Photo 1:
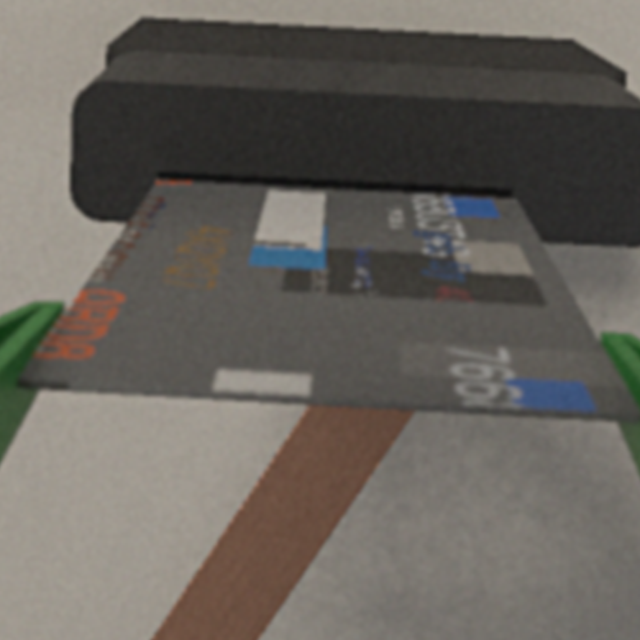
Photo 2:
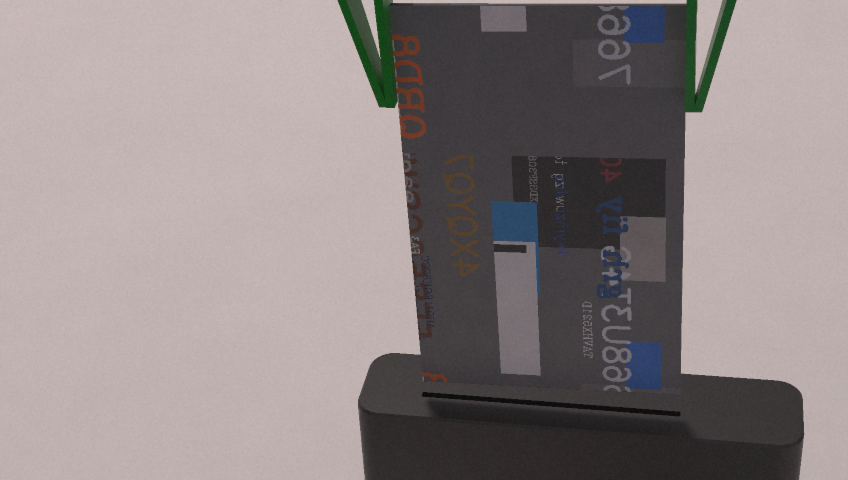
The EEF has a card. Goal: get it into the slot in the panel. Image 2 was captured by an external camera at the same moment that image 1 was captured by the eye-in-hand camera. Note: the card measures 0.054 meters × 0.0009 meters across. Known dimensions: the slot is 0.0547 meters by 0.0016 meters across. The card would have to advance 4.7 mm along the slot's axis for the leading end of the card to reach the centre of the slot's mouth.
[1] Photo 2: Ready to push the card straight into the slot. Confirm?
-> Yes. It's lined up and straight, so slide it straight in.
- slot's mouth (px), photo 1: (335, 184)
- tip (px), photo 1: (336, 192)
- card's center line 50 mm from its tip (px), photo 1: (333, 285)
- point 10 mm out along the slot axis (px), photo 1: (336, 200)
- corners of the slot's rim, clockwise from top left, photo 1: (162, 171), (508, 188), (507, 198), (161, 181)
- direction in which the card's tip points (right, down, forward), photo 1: [0.01, -0.12, 0.99]
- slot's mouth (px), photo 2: (549, 404)
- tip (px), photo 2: (549, 387)
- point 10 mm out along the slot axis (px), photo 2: (548, 366)
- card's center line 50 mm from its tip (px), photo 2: (541, 178)
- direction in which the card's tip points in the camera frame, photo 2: [0.08, 0.86, 0.51]
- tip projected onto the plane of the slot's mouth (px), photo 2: (549, 404)
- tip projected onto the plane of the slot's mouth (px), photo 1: (336, 185)
